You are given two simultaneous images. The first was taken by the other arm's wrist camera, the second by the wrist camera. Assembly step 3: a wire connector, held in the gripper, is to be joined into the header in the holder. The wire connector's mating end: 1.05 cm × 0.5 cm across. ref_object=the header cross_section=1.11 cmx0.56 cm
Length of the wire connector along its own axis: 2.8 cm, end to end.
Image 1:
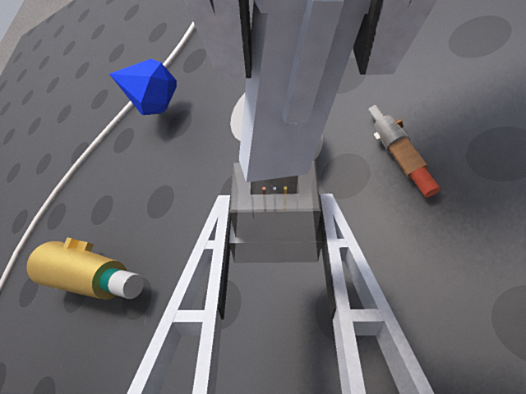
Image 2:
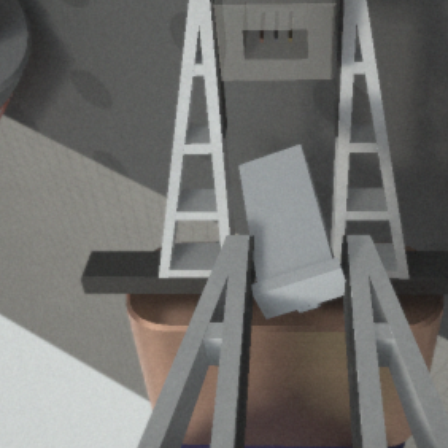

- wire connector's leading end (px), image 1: x=273, y=167
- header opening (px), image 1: x=274, y=184
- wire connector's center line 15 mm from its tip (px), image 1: x=290, y=89
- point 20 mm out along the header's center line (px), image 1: x=273, y=117
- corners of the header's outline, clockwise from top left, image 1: x=250, y=175, x=298, y=174, x=299, y=193, x=250, y=194
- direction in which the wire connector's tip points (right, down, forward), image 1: [-0.12, 0.60, 0.79]
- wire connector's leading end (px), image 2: x=273, y=164
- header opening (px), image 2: x=275, y=45
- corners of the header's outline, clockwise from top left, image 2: x=242, y=30, x=308, y=29, x=308, y=59, x=244, y=59
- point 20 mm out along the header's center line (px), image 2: x=272, y=115
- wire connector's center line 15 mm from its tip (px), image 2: x=287, y=228
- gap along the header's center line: 18.6 mm
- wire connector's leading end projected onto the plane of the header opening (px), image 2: x=276, y=98
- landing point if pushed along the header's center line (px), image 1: x=274, y=225

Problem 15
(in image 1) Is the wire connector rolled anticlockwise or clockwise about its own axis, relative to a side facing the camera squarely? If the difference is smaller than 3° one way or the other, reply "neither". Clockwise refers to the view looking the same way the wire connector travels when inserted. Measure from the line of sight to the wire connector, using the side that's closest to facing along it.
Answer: anticlockwise

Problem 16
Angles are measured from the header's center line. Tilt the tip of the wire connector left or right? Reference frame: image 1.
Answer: Right

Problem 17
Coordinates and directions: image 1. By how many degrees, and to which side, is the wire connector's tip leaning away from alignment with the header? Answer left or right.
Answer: 9 degrees, left

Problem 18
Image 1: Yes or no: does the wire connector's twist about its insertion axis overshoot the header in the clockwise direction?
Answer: No

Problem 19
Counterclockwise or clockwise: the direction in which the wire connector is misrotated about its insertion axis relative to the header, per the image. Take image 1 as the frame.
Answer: counterclockwise

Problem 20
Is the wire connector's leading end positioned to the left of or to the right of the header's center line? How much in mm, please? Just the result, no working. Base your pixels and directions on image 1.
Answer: 0.2 mm left

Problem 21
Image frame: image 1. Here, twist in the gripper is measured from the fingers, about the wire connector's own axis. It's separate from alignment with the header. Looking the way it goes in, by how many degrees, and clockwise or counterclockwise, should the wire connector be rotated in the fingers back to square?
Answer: It should be rotated 16° clockwise back to square.

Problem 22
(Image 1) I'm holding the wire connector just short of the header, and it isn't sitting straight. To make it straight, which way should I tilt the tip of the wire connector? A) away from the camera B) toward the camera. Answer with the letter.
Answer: A

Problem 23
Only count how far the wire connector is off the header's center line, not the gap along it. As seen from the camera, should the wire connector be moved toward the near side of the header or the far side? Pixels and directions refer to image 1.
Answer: far

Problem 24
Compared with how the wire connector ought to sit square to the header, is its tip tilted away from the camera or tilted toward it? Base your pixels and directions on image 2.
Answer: Away from the camera

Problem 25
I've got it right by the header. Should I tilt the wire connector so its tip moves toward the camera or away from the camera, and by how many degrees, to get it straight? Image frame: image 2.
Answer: Tip toward the camera, 3°
